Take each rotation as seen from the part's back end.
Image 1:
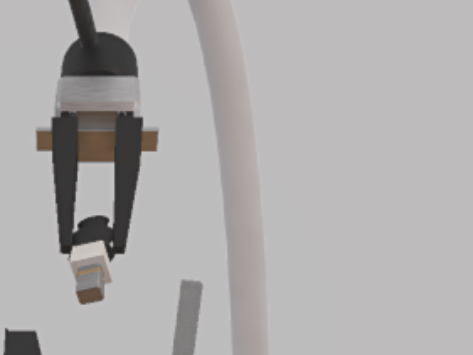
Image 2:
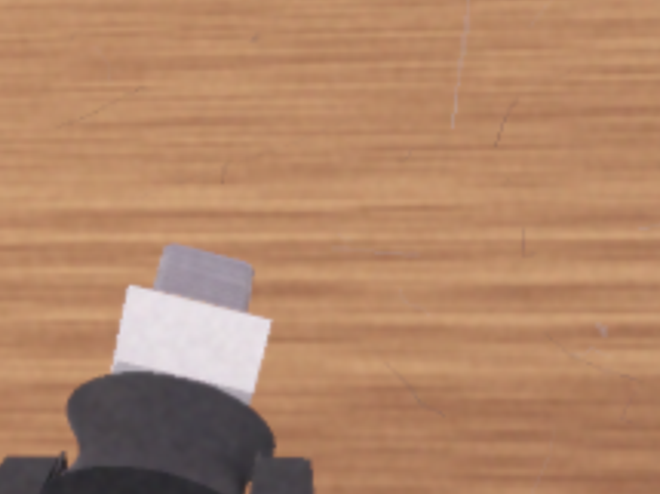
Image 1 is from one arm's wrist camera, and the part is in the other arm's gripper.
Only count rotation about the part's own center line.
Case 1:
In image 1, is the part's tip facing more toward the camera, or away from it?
Toward

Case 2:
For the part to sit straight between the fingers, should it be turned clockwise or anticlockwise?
Anticlockwise

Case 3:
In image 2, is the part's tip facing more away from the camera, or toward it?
Away

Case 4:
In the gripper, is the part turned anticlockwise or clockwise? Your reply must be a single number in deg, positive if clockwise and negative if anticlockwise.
16
